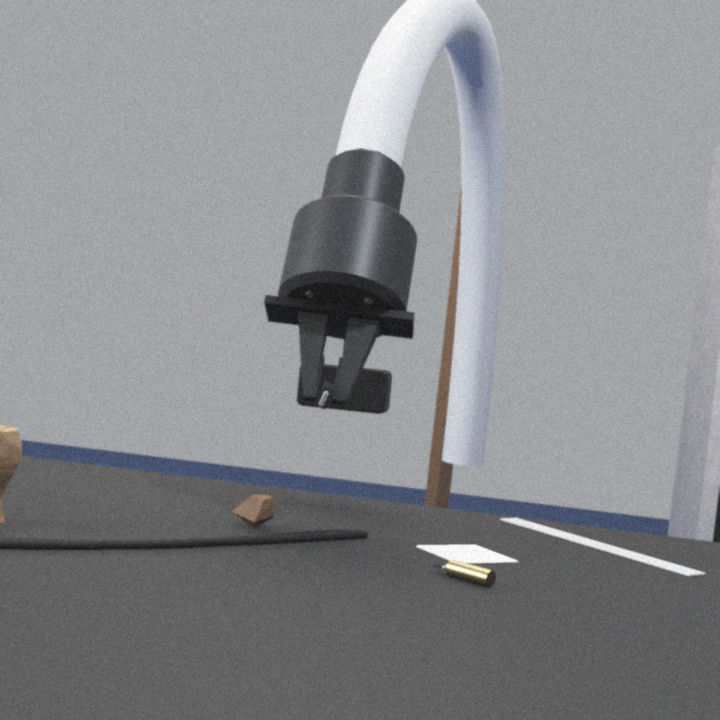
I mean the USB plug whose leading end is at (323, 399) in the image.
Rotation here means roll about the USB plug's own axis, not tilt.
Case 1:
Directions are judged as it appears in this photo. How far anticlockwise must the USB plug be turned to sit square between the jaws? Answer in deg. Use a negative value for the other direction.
18.4
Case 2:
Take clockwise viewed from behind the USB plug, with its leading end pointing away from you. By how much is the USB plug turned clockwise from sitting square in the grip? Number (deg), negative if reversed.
-18.4
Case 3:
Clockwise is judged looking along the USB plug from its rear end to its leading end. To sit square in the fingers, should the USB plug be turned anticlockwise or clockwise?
Clockwise
